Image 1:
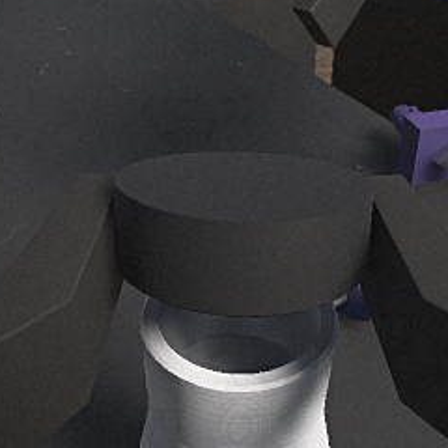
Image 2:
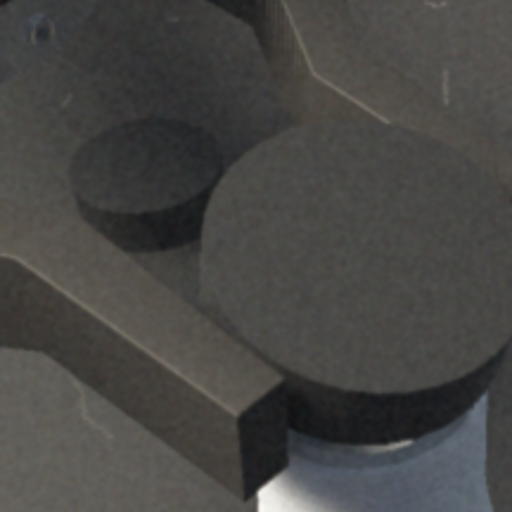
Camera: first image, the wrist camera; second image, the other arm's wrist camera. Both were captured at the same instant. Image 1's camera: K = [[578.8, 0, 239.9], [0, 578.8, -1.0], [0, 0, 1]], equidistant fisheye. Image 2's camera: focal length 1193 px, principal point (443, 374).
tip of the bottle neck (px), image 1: (239, 313)
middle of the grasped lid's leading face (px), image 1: (241, 259)
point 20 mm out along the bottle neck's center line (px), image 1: (242, 205)
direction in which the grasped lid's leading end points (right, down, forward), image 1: [-0.03, 1.00, -0.04]
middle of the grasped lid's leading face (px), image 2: (356, 309)
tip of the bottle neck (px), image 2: (362, 373)
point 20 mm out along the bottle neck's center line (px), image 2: (350, 245)
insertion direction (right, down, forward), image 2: [0.01, 0.67, 0.74]
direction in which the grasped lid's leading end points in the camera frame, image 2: [-0.19, 0.50, 0.85]
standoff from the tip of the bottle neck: 10.7 mm
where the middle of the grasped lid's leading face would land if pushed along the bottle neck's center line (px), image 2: (362, 374)
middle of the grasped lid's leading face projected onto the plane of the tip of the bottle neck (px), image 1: (239, 313)
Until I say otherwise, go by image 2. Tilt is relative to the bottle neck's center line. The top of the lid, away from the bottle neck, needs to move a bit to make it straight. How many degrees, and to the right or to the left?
10° to the left
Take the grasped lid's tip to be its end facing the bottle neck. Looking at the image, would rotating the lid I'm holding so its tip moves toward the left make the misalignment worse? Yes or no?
Yes
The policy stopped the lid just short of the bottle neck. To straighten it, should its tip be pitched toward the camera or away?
Its tip should be pitched toward the camera.
